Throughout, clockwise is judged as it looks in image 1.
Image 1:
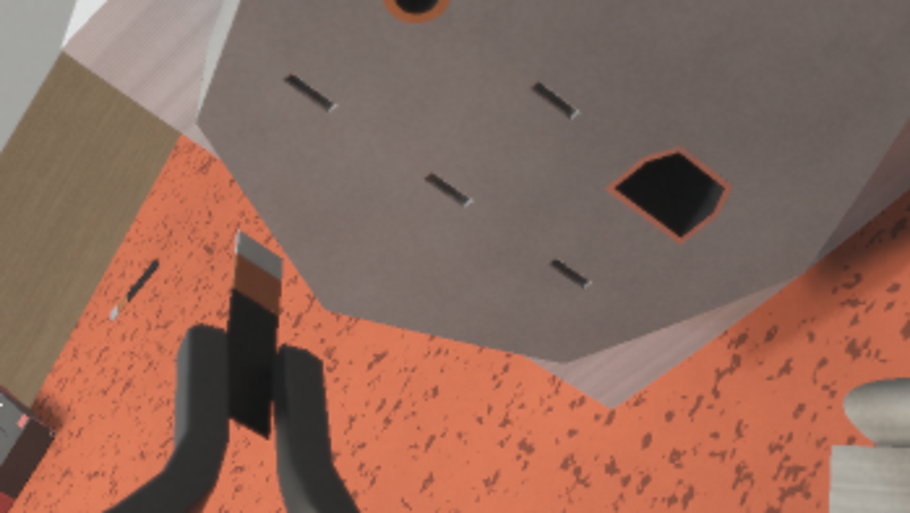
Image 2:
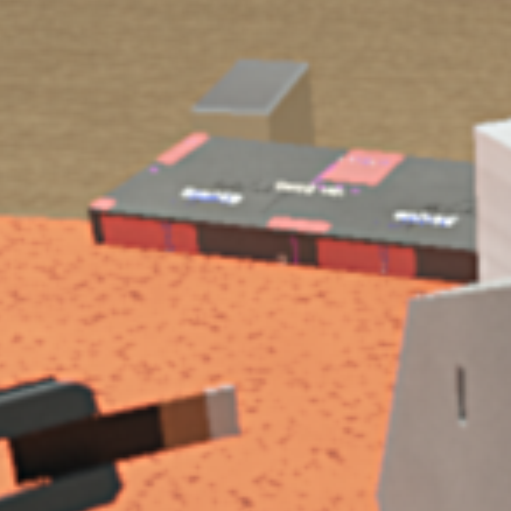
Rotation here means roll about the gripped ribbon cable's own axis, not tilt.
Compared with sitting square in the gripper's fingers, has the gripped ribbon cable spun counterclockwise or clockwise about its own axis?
clockwise

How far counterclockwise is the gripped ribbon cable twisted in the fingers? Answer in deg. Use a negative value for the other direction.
-20.7
